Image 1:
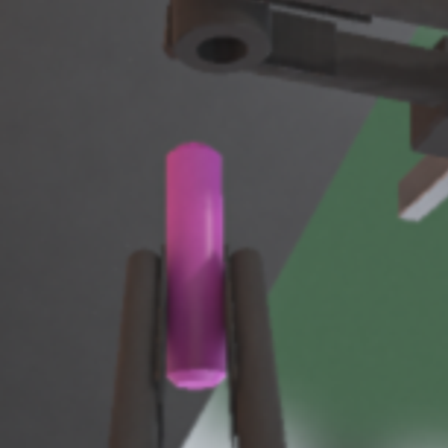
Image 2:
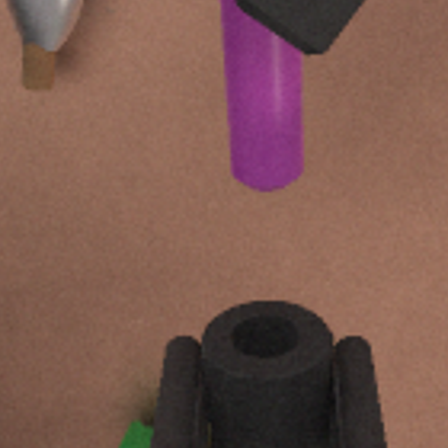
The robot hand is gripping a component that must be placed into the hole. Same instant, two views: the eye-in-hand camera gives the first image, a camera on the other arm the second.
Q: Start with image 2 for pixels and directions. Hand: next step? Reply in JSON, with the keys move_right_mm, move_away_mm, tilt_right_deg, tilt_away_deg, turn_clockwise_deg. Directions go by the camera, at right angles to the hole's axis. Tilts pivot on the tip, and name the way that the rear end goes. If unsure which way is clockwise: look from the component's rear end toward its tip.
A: {"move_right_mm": -1.1, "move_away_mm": -5.5, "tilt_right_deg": 0, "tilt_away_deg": 0, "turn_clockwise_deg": 0}
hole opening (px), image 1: (222, 50)
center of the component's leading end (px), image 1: (193, 151)
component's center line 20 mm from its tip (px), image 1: (195, 266)
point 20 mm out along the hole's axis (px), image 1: (224, 155)
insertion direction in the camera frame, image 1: [-0.01, -0.96, 0.29]
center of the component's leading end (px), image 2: (267, 179)
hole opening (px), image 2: (265, 335)
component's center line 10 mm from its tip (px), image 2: (264, 103)
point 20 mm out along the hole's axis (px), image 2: (259, 202)
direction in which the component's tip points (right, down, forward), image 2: [0.04, 0.79, 0.61]
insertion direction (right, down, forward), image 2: [0.04, 0.79, 0.61]
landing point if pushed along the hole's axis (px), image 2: (273, 311)
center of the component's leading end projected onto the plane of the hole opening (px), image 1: (192, 44)

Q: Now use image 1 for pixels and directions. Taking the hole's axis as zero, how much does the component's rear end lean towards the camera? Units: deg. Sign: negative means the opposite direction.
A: 0

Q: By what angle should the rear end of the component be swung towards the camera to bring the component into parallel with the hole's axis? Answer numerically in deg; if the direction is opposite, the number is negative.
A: 0
